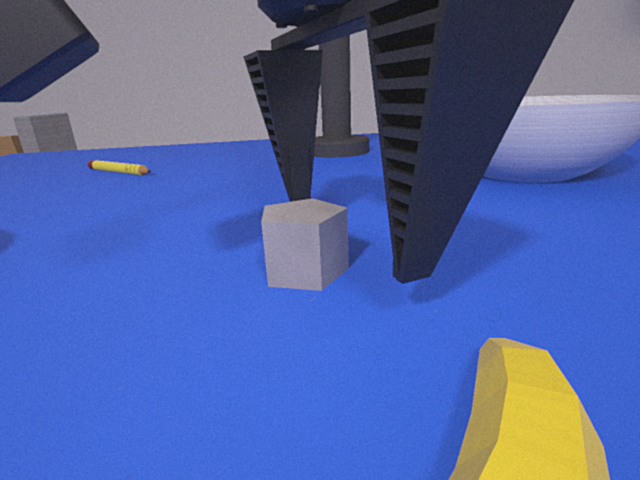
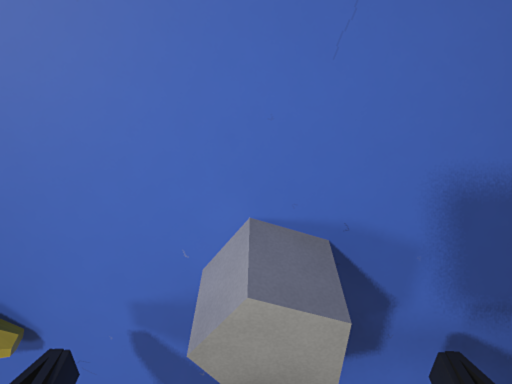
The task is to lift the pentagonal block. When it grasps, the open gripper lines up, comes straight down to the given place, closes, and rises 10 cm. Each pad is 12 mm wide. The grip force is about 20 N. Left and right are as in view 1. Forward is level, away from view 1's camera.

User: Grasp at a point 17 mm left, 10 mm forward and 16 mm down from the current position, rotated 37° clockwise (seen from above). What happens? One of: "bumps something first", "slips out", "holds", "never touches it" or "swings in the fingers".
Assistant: holds
